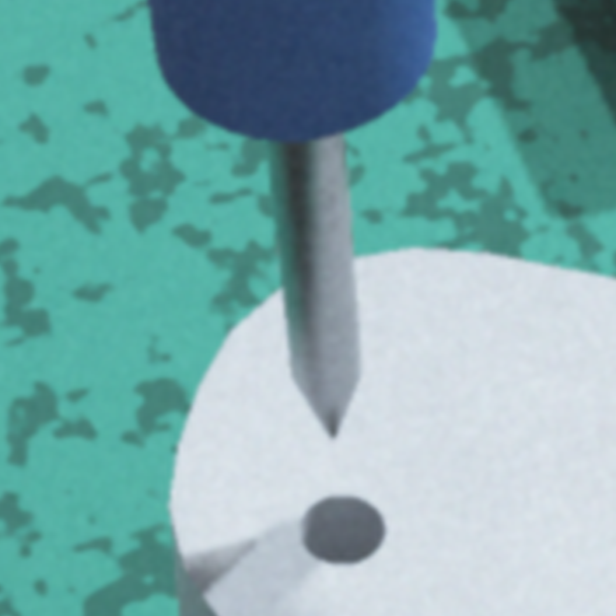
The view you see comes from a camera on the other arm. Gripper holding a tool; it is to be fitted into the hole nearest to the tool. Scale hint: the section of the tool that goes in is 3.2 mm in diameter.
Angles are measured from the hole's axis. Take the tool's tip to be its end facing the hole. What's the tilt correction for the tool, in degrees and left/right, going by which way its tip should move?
3° left
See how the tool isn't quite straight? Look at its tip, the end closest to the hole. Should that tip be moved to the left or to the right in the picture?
Left
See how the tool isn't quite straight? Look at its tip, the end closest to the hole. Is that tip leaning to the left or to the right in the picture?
Right
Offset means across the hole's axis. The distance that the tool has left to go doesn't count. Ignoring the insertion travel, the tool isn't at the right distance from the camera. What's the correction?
Bring it closer to the camera.
